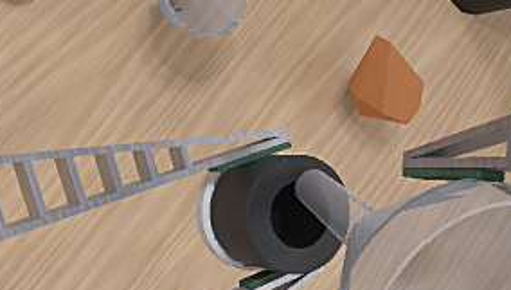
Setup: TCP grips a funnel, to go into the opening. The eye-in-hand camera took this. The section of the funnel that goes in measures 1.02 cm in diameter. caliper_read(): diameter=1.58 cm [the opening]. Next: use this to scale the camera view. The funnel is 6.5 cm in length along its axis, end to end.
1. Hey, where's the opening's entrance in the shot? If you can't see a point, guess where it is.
(300, 214)

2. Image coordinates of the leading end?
(311, 185)

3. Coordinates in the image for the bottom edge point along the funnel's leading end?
(306, 202)

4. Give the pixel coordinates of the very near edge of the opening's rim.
(270, 212)

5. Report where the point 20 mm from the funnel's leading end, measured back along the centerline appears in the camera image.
(352, 220)

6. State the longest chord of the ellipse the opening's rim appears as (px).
68

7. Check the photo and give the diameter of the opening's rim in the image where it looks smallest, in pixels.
59

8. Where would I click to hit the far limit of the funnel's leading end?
(326, 187)

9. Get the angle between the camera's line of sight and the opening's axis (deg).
30.1

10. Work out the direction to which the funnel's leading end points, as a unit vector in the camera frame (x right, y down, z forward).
[-0.41, -0.38, 0.83]

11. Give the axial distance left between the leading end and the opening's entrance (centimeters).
0.2

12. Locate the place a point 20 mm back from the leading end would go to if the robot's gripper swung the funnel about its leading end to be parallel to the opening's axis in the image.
(359, 187)

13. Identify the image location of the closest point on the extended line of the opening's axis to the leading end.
(303, 215)

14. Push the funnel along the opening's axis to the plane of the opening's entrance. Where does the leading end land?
(307, 185)

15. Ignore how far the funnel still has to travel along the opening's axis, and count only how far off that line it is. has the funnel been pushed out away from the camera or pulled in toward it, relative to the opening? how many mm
pushed out away from the camera, 1 mm

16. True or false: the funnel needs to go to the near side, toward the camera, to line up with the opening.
True

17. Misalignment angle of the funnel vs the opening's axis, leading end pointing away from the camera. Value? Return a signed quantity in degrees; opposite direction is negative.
1.3

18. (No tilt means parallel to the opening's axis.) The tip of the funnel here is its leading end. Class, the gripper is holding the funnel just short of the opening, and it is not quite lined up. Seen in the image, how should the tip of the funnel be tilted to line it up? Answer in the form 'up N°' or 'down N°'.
down 20.3°
